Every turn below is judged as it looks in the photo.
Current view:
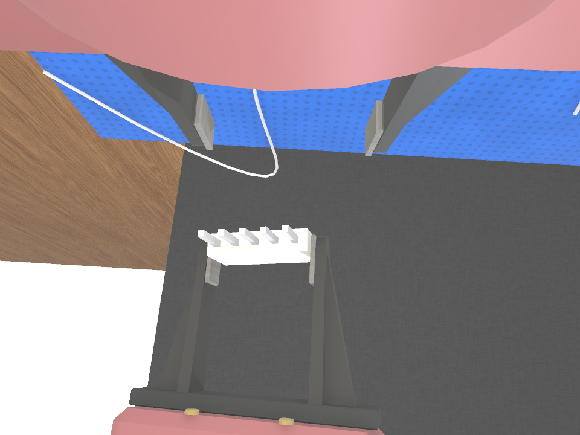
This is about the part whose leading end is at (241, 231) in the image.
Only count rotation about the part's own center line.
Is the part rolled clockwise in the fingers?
No
